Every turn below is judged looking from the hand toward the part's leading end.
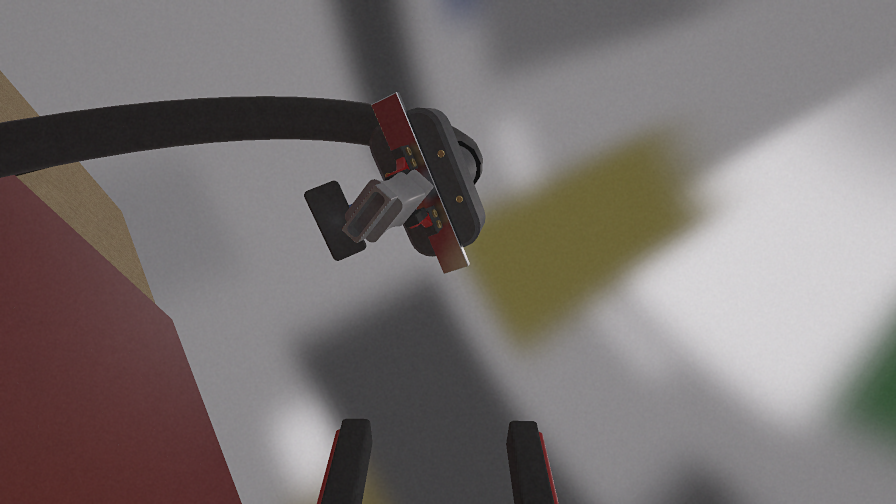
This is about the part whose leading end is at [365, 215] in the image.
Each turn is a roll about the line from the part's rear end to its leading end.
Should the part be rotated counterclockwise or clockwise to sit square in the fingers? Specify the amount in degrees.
counterclockwise, 28°
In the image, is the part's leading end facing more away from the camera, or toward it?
toward
